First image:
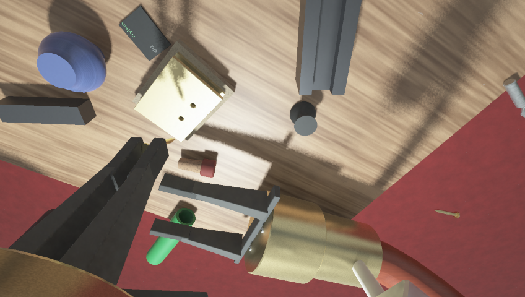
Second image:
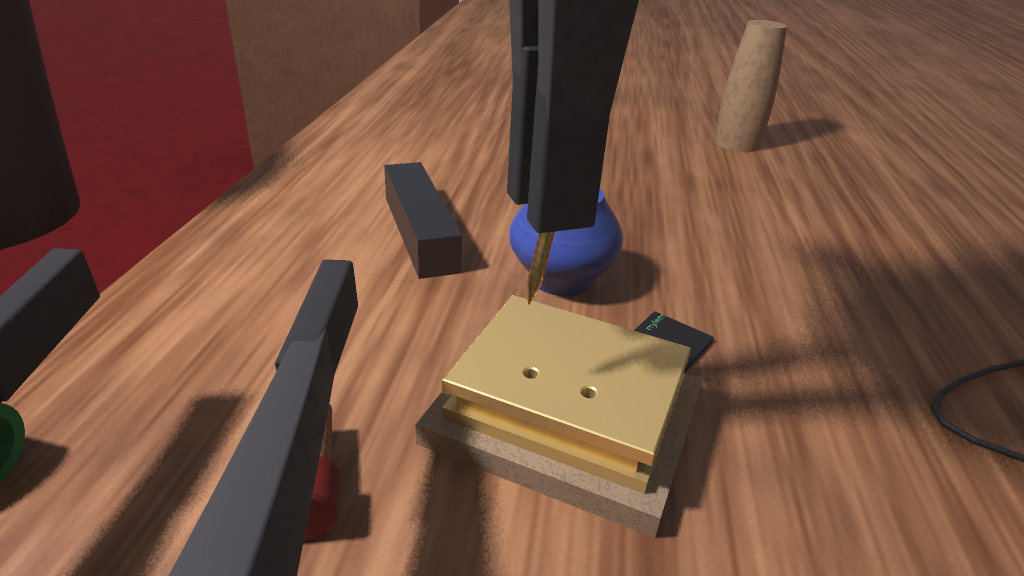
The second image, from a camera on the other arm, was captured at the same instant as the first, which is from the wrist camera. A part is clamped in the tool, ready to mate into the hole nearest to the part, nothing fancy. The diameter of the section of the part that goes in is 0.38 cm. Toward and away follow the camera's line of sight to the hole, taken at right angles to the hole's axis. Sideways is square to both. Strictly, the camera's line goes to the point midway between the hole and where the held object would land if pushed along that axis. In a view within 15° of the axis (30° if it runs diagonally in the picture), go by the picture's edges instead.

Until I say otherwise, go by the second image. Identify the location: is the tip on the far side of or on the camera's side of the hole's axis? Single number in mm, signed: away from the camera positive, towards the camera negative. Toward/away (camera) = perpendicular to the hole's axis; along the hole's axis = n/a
-4
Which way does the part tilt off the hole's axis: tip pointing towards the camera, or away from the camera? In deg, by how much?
23.8 degrees towards
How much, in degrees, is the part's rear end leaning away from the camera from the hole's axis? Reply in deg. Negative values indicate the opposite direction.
23.8
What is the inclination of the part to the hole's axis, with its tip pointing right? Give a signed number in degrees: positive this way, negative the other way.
-9.0
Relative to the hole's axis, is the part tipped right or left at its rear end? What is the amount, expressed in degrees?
9.0 degrees right
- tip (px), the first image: (175,138)
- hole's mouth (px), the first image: (181,118)
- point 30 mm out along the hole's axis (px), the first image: (169,137)
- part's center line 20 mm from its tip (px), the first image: (157,145)
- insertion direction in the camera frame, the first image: [0.02, -0.57, 0.82]
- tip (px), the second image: (528,304)
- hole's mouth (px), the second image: (531,372)
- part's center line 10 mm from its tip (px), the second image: (538,266)
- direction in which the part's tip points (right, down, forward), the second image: [-0.24, 0.96, 0.17]
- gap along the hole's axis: 26 mm
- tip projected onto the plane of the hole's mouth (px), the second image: (522,380)
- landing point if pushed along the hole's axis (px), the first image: (184,122)
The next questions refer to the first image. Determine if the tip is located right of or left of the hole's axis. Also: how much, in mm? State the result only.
4 mm right
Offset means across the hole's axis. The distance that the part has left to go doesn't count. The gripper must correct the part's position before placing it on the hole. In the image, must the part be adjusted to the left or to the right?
To the left
